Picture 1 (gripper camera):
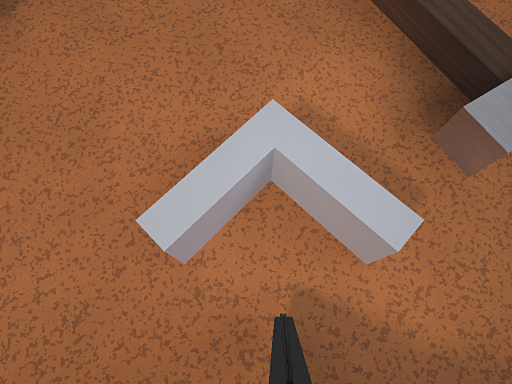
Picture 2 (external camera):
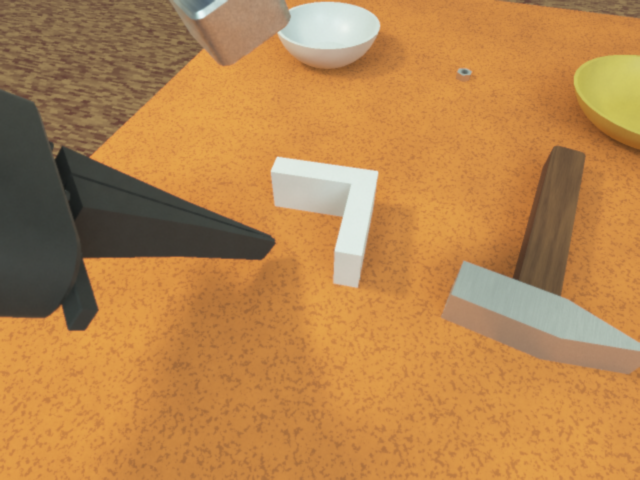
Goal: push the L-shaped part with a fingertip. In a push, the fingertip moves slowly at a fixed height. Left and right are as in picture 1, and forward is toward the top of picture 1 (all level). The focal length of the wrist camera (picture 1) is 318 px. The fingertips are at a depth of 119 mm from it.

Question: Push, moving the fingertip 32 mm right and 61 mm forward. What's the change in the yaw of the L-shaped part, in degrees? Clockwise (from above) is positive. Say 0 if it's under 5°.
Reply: -32
